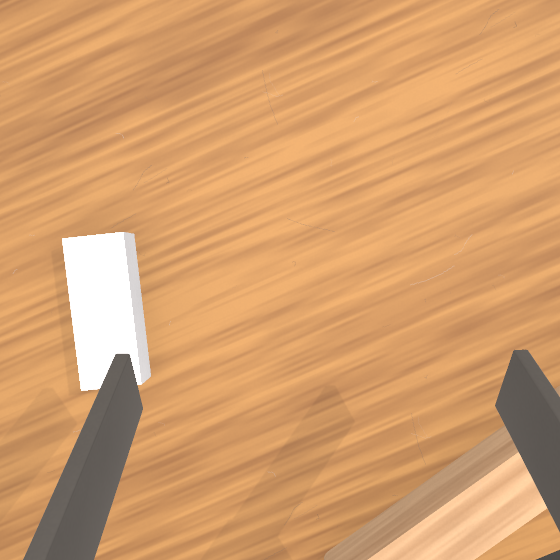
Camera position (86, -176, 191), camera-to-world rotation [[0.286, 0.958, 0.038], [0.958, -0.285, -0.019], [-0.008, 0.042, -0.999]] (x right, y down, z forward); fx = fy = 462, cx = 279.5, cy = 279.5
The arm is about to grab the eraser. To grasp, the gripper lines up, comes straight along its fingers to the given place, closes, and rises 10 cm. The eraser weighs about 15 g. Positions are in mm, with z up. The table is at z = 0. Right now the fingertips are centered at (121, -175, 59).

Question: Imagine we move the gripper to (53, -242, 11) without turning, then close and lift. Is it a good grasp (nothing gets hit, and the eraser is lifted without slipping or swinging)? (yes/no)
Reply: yes

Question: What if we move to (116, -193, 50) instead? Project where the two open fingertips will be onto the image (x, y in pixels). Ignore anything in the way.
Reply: (86, 373) and (427, 369)

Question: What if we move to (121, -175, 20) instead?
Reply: (170, 353) and (452, 350)

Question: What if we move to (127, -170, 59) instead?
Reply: (162, 394) and (527, 390)

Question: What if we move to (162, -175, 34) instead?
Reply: (195, 474) and (499, 471)

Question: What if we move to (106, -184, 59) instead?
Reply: (94, 337) and (460, 334)
